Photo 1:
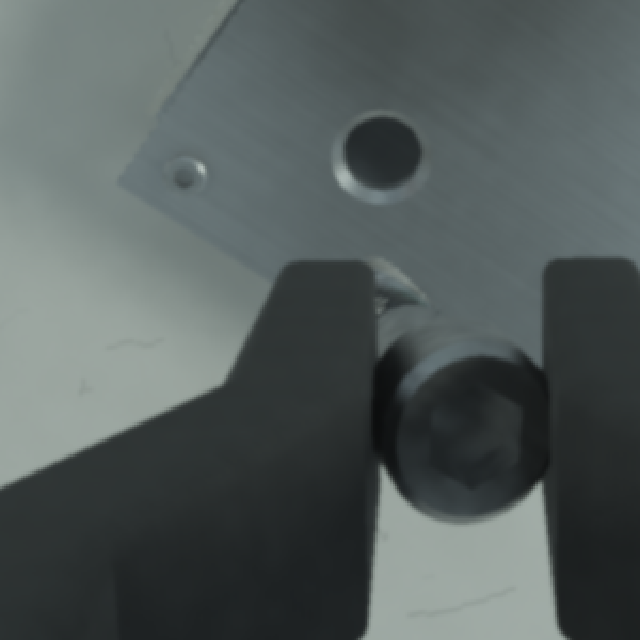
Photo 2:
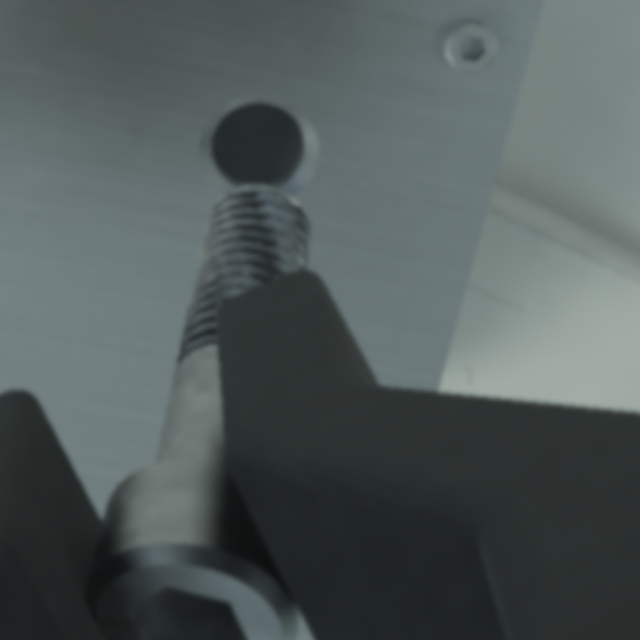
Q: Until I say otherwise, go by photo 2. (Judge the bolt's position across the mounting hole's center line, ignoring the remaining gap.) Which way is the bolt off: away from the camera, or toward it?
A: toward
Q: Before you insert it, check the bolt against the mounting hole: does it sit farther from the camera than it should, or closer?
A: Closer
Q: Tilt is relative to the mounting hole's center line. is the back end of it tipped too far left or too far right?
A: left
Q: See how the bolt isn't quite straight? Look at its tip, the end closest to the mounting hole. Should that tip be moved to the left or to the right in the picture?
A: Left
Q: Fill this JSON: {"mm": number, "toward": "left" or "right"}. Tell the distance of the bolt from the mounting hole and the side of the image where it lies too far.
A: {"mm": 1, "toward": "left"}
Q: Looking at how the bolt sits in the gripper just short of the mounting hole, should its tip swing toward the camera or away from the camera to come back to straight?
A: Its tip should swing 17° away from the camera.
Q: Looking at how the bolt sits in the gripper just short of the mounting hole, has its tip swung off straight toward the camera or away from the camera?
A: Its tip has swung 17° toward the camera.
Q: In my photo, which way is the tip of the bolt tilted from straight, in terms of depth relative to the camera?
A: Toward the camera
